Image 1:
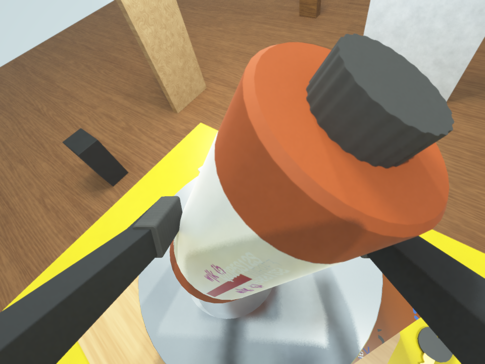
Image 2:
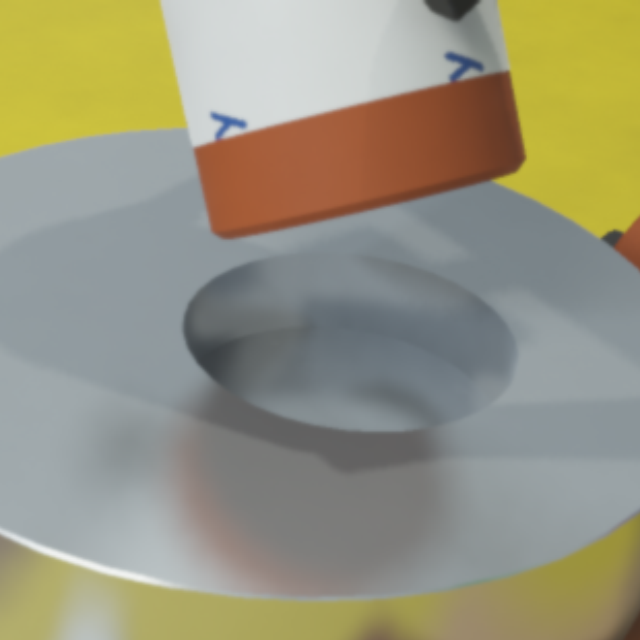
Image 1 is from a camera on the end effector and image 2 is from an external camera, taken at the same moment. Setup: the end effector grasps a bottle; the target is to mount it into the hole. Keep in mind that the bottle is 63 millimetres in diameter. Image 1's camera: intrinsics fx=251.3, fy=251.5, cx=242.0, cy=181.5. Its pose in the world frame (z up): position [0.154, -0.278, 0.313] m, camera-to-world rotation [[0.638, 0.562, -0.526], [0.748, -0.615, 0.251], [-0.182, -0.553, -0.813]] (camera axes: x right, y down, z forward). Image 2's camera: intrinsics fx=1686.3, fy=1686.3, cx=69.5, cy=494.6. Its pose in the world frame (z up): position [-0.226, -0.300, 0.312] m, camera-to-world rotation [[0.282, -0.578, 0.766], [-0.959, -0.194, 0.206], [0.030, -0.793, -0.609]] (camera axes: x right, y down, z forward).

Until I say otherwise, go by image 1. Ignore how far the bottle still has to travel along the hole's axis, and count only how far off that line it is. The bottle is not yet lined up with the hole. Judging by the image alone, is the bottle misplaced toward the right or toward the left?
Toward the left
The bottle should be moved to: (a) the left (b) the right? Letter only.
b
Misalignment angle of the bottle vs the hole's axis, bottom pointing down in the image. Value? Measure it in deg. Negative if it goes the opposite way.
-2
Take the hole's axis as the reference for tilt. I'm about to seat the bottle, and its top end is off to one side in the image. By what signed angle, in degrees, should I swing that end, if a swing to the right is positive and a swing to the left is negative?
-32°
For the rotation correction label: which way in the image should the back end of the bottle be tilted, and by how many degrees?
Left, 32°
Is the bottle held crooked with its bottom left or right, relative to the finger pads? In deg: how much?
left, 29°
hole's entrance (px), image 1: (229, 266)
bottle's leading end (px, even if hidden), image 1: (218, 251)
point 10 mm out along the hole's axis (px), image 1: (226, 262)
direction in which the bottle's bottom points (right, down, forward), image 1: [-0.36, 0.49, 0.79]
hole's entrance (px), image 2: (349, 335)
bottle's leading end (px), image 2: (368, 205)
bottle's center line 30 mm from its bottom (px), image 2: (337, 55)
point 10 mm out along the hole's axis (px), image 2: (355, 294)
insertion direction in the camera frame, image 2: [-0.03, 0.79, 0.61]
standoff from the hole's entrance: 31 mm
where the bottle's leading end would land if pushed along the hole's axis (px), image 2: (347, 338)
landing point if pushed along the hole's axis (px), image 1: (228, 264)
